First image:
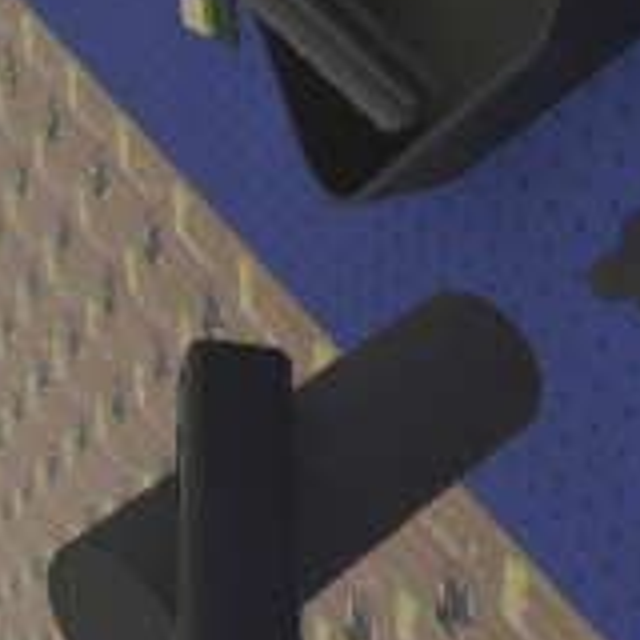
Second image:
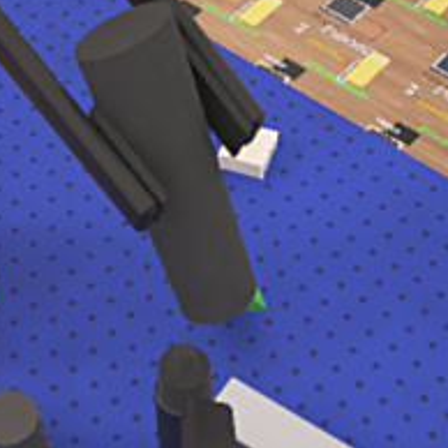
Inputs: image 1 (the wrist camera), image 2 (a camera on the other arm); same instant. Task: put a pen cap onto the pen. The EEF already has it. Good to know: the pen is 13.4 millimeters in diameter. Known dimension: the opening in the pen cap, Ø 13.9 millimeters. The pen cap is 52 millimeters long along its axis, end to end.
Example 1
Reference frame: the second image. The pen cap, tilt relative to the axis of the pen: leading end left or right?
right
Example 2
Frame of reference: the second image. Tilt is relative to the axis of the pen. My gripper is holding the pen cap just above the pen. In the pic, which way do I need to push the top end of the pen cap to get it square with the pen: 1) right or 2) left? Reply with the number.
1
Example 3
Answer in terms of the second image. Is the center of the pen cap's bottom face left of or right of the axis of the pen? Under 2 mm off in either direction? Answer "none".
right
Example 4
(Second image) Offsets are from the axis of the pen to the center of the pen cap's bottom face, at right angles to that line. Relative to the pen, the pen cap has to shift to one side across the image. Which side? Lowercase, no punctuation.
left
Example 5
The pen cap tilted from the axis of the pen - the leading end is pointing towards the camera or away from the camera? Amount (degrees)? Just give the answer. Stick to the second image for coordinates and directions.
towards, 15 degrees
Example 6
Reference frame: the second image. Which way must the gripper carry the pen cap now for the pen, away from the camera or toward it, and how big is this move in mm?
Toward the camera, 4.4 mm.
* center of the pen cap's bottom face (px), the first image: (473, 363)
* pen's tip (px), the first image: (598, 280)
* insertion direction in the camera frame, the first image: [0.91, -0.25, 0.32]
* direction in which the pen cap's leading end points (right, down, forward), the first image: [0.66, -0.41, 0.63]
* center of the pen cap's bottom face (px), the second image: (219, 298)
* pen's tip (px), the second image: (184, 349)
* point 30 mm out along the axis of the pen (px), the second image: (184, 255)
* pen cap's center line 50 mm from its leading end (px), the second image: (127, 45)
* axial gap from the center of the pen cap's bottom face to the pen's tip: 12.5 mm
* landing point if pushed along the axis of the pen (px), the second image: (216, 334)
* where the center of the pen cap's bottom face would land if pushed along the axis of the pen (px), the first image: (577, 332)
